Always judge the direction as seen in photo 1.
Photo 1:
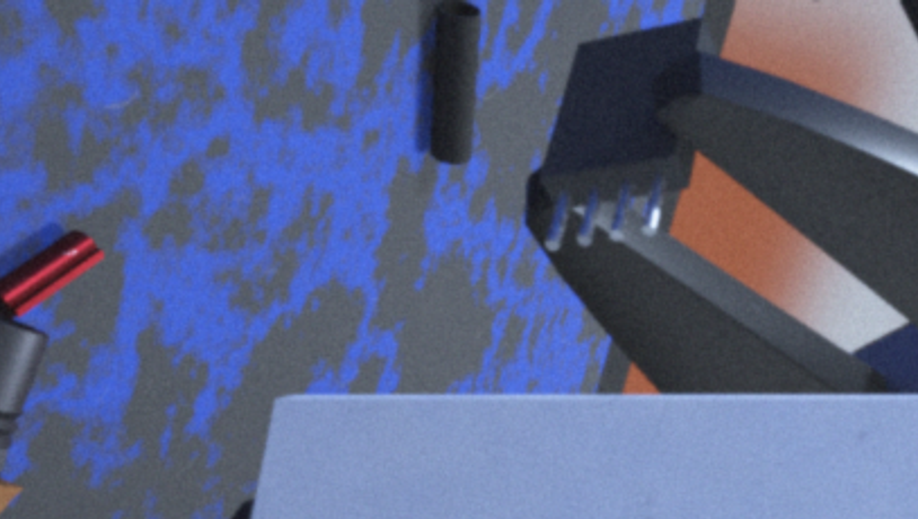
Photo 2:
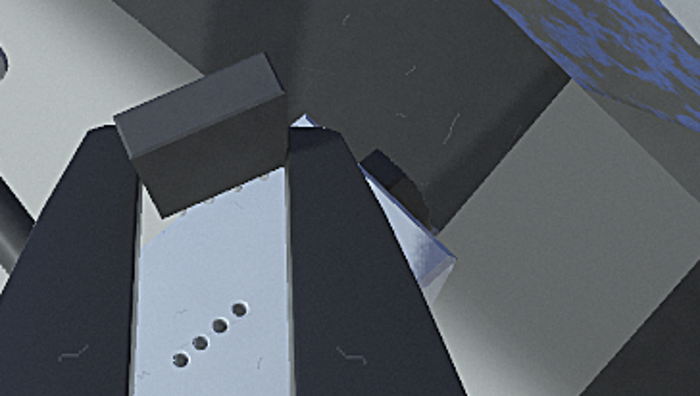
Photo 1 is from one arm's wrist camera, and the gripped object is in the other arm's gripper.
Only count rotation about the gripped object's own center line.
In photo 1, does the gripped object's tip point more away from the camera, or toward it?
toward

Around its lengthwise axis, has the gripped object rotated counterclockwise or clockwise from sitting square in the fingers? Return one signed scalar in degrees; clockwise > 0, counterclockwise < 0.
+24
